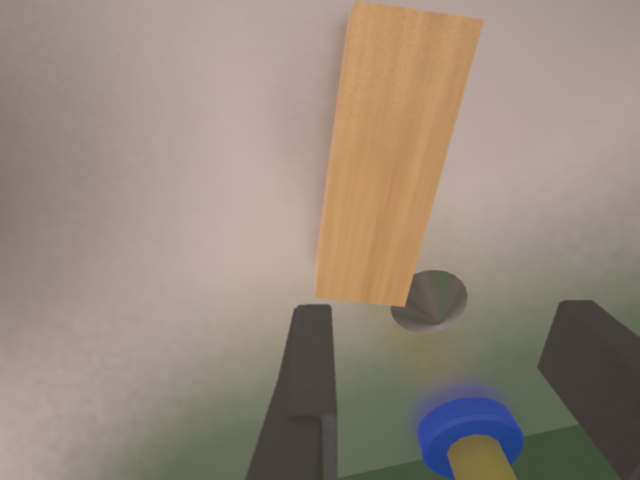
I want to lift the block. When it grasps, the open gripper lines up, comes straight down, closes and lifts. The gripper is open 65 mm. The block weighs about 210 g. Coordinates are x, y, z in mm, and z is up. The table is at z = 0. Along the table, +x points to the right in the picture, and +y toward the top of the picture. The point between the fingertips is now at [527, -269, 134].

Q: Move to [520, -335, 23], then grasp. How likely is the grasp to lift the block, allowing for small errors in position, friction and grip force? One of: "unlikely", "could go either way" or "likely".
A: unlikely
